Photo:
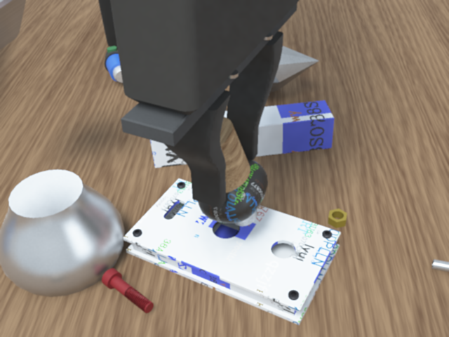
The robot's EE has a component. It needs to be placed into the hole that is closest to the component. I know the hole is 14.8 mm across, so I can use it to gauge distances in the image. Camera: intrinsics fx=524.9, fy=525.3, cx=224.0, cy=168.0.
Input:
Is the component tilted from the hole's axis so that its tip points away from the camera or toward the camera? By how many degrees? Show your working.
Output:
Tip at (245, 216)
30 mm back along its center line: (226, 175)
If it were straight, that would be at (243, 170)
The difference has a component of 2.5 px toward the camera
At about 1.35 px/mm, that's 2.5 / 1.35 = 1.9 mm
Its top leans asin(1.9 / 30) = 4° that way, so its tip points away from the camera
=> 4° away
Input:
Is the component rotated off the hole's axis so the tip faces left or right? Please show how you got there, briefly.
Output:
Tip at (245, 216)
30 mm back along its center line: (226, 175)
If it were straight, that would be at (243, 170)
The difference has a component of 17.3 px left
At about 2.13 px/mm, that's 17.3 / 2.13 = 8.1 mm
Its top leans asin(8.1 / 30) = 16° that way, so its tip points right
=> Right
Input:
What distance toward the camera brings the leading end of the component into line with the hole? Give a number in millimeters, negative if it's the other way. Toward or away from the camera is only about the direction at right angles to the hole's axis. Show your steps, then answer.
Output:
Tip at (245, 216), hole at (226, 228)
Gap along the axis ≈ 13.0 mm
Pushed straight in, it lands at (245, 234)
Its miss has a component of 7.0 px toward the camera
Scale that way ≈ 1.37 px/mm
Offset = 7.0 / 1.37 = 5.1 mm
=> -5.1
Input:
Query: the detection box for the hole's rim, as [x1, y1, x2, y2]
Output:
[212, 218, 240, 238]
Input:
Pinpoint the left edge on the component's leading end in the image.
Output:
(233, 219)
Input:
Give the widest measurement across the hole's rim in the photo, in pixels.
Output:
28
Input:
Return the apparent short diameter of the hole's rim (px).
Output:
20
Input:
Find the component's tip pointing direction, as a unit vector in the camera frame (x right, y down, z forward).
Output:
[0.32, 0.69, 0.65]
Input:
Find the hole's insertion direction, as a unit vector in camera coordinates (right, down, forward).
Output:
[0.05, 0.78, 0.63]
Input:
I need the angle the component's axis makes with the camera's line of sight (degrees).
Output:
44
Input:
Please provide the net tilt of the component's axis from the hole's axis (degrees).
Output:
16
